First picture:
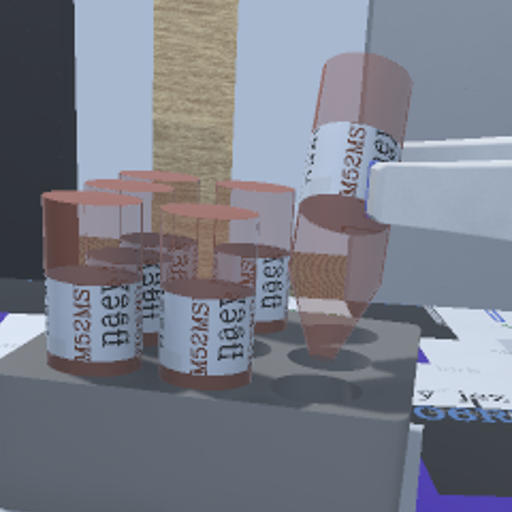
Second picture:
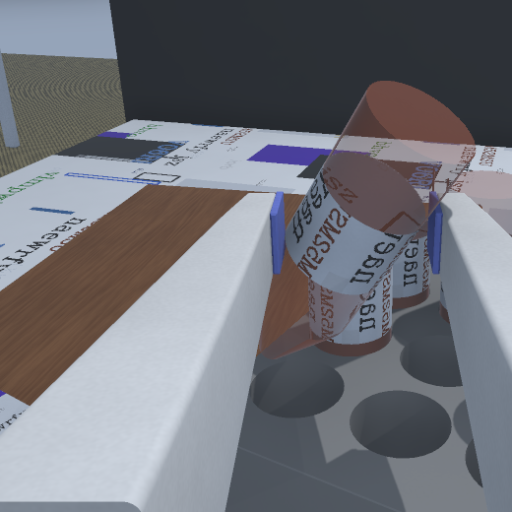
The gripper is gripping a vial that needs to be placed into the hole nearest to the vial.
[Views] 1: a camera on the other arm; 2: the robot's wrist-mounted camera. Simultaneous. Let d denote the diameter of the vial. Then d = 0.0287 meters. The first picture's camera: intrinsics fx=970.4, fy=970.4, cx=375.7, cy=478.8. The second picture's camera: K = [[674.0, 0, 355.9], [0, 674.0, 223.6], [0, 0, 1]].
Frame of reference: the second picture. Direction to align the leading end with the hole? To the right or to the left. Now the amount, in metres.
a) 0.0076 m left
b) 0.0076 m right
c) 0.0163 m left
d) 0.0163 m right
b
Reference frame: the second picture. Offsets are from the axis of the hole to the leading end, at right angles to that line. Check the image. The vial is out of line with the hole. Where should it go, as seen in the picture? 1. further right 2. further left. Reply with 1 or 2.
1
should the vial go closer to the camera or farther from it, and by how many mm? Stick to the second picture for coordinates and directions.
closer to the camera, 3.2 mm
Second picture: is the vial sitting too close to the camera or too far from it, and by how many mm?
too far from the camera, 3.2 mm
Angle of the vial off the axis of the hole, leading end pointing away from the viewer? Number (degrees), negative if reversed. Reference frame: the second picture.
+20.8
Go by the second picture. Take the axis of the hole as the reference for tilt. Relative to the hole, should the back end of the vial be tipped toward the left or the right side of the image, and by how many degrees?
Toward the left side, 24.4 degrees
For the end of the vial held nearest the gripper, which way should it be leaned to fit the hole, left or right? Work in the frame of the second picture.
left
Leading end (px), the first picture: (321, 358)
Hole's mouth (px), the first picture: (316, 388)
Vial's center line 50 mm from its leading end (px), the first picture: (347, 202)
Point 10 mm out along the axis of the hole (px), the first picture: (318, 357)
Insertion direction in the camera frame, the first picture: [-0.10, 0.92, 0.39]
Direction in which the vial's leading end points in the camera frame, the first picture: [-0.15, 0.98, -0.15]
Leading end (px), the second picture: (270, 349)
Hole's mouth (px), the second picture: (297, 387)
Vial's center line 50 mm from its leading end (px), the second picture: (342, 241)
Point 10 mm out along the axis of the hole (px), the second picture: (296, 359)
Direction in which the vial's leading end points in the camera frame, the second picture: [-0.45, 0.68, 0.58]
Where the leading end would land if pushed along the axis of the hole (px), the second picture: (272, 382)
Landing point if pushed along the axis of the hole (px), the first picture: (318, 396)
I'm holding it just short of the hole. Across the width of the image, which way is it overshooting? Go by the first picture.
To the right.
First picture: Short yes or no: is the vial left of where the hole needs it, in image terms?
No
